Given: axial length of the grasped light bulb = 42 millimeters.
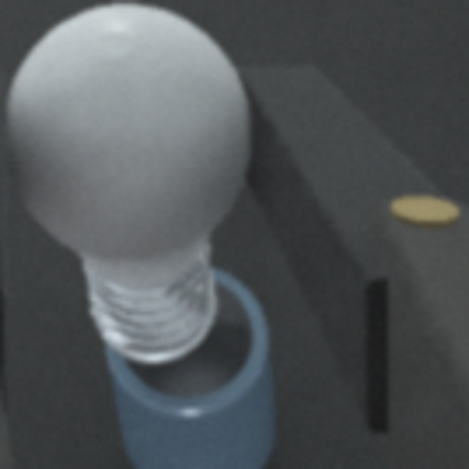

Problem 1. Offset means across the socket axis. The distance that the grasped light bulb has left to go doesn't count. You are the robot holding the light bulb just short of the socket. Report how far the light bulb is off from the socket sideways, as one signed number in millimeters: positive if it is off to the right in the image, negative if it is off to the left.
-3 mm
